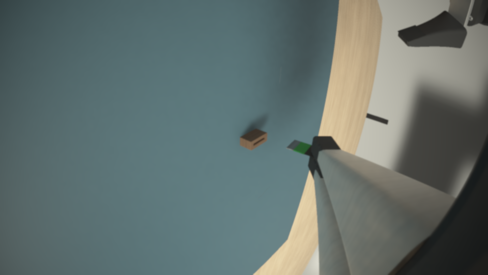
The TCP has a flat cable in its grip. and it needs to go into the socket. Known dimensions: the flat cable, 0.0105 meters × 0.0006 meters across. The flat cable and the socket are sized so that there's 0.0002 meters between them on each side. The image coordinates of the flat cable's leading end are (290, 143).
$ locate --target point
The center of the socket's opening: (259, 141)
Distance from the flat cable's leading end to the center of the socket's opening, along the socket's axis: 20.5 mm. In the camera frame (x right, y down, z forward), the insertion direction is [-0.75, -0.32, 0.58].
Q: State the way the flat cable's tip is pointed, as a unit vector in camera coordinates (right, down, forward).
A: [-0.80, -0.28, 0.53]
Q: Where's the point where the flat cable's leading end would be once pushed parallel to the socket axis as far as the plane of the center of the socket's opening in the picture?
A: (259, 131)
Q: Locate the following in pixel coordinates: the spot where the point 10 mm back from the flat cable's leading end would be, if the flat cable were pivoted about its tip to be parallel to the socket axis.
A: (307, 150)
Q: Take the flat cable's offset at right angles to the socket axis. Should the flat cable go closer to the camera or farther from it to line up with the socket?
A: Farther
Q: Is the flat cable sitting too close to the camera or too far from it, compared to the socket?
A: Too close
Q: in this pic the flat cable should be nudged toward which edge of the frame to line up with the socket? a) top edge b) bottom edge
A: b
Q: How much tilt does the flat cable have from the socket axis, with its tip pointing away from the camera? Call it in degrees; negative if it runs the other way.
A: -4
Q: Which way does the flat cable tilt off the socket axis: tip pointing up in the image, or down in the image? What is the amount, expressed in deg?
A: 3° down
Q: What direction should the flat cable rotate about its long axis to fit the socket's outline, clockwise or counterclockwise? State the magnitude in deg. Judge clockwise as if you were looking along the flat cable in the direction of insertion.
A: 0°
